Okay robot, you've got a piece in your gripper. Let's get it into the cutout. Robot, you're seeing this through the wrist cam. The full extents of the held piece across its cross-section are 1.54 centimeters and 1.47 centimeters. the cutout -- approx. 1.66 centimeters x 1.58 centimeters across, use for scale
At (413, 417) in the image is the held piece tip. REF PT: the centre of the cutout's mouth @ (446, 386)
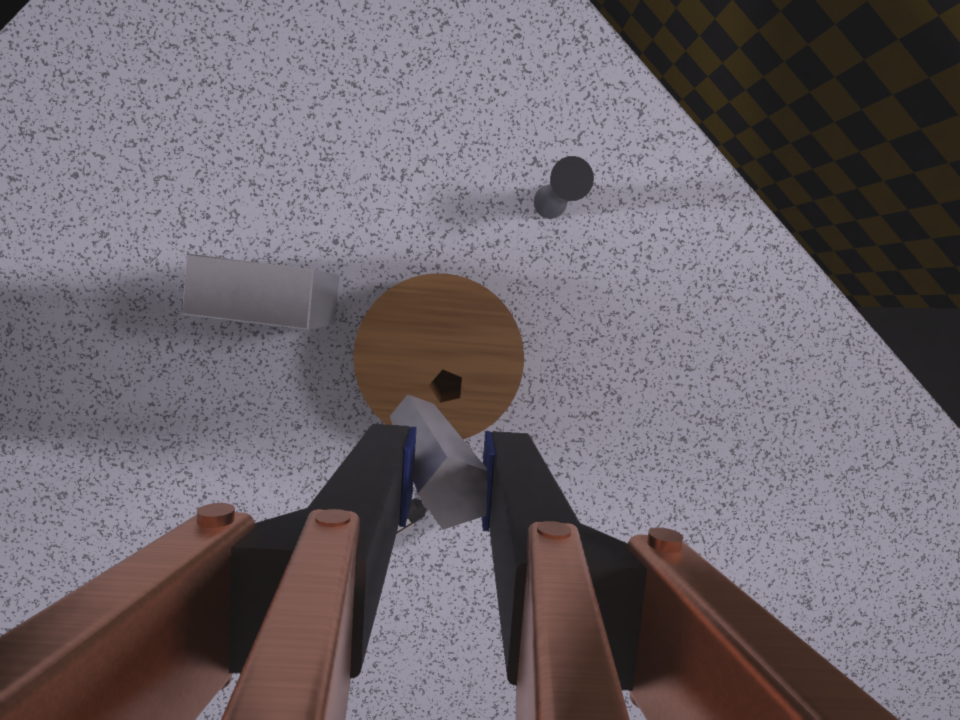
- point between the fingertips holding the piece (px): (448, 463)
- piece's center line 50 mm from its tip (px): (435, 455)
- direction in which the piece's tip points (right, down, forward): [-0.22, -0.10, 0.97]
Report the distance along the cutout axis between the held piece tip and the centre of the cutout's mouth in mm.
Unclear from nearly end-on: probably 64 to 94 mm. A side view would settle it.
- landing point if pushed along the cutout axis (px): (427, 381)
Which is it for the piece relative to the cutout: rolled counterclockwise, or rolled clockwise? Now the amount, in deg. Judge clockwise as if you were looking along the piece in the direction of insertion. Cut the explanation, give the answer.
counterclockwise, 1°
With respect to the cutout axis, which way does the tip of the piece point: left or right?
left
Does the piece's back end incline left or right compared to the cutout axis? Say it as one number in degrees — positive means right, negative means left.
+11
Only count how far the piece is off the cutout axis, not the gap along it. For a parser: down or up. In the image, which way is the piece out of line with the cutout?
up
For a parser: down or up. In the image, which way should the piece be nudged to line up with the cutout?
down
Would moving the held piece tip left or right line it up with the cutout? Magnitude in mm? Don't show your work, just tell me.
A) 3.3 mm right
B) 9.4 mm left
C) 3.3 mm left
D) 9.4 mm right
D
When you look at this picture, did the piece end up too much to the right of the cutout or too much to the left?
left
